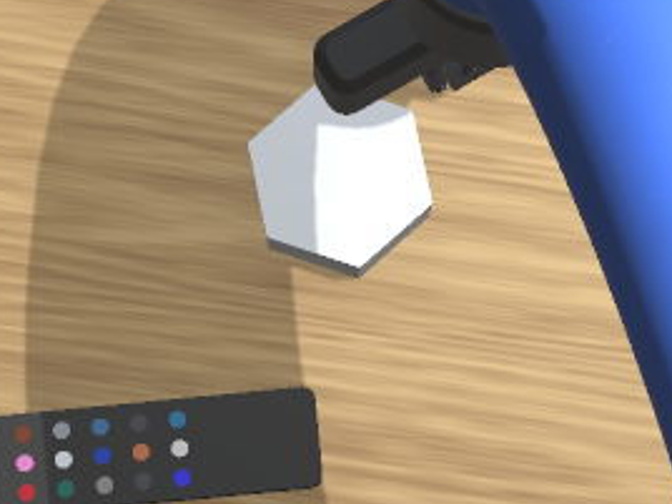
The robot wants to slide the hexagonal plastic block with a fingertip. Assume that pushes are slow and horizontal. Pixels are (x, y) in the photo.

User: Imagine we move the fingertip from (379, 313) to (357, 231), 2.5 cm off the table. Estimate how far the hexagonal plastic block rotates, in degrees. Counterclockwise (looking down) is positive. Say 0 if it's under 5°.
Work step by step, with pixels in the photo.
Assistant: In the photo, it goes mostly up.
The center of mass is at (339, 180).
The push's line passes through the center of mass.
Pushing up, through the center of mass, slides it with almost no turn.
Answer: 0
